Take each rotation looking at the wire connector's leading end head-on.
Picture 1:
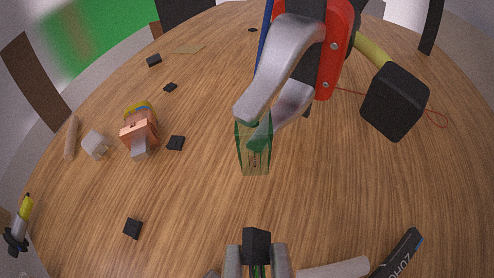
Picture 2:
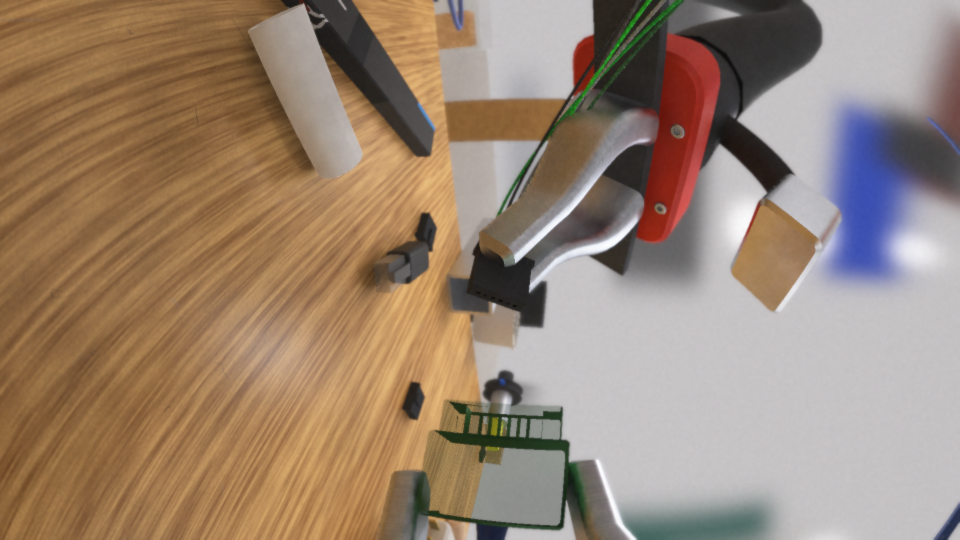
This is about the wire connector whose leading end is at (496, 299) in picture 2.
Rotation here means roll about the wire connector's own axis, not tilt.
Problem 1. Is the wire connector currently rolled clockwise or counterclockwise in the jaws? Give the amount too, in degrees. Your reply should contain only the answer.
Clockwise, 31°

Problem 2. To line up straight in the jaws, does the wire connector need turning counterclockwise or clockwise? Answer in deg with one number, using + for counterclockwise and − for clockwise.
31

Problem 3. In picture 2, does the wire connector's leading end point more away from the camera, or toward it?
Toward
